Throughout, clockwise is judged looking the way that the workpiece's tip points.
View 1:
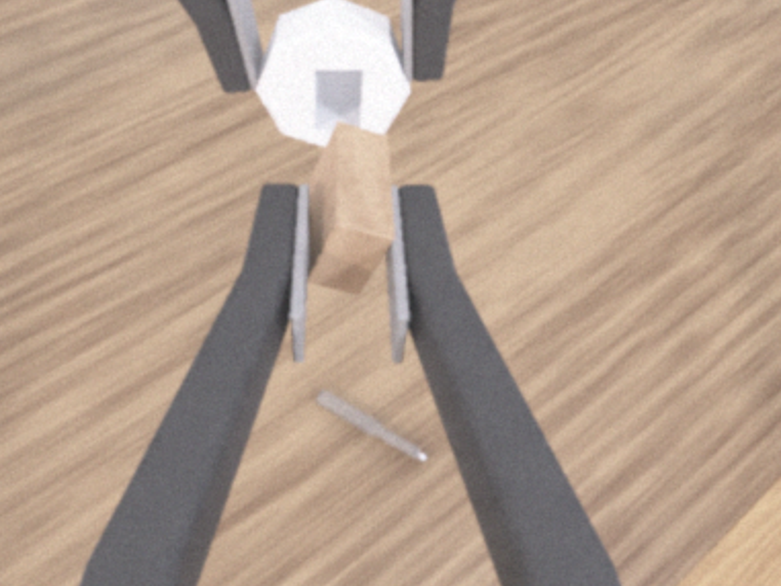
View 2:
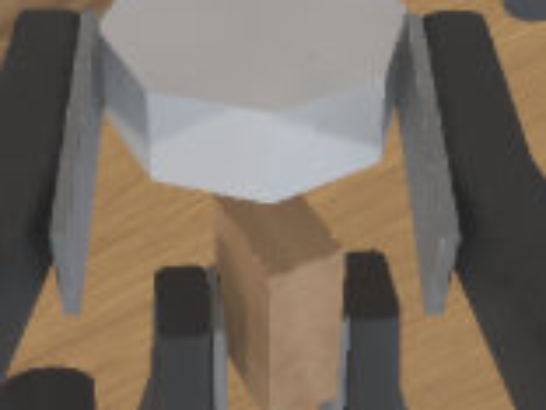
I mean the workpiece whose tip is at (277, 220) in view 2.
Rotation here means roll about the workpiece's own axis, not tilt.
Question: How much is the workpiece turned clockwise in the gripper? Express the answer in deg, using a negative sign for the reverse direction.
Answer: 20
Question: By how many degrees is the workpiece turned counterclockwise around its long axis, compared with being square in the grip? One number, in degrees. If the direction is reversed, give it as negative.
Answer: -20
